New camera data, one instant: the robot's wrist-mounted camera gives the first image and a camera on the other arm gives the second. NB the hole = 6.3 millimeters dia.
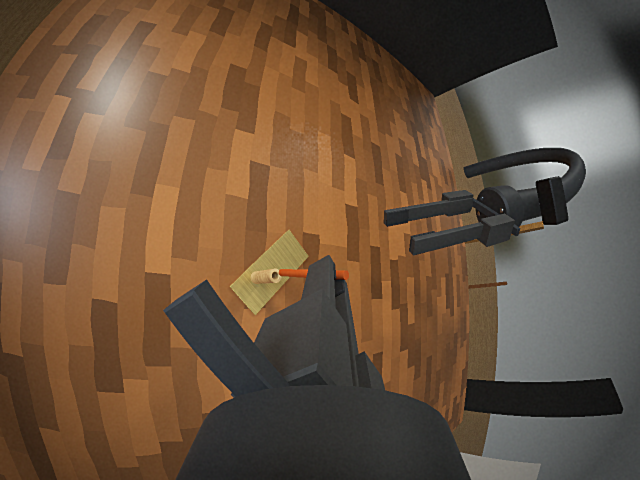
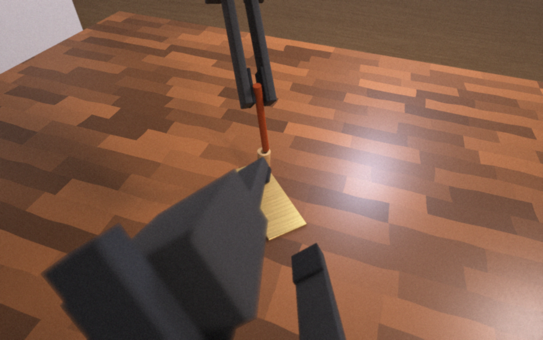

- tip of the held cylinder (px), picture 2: (265,149)
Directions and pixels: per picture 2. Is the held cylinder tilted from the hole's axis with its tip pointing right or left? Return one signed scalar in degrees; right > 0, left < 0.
7
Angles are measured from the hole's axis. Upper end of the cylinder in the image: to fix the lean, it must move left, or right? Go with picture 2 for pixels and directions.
right
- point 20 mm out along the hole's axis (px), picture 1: (288,274)
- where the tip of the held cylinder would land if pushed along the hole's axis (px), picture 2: (265,153)
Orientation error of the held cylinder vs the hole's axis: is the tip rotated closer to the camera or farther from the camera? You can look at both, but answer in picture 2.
farther
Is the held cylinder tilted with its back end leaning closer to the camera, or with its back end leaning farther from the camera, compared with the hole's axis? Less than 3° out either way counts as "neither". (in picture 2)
closer
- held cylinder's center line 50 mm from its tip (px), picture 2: (259,102)
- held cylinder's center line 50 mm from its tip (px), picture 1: (328,274)
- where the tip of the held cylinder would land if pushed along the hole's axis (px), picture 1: (278,272)
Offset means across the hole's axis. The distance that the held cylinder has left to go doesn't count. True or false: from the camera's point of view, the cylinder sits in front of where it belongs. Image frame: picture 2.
True
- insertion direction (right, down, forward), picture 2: [-0.04, 0.71, 0.70]
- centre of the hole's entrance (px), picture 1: (275,275)
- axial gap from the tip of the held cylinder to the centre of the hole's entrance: 5.0 mm
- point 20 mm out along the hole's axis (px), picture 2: (264,133)
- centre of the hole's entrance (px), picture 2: (263,151)
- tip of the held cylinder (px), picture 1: (281,272)
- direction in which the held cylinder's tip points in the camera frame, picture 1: [-0.72, 0.06, 0.69]
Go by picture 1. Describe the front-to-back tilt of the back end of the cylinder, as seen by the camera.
Leaning away from the camera
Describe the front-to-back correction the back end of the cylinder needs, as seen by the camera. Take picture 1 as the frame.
Leaning toward the camera
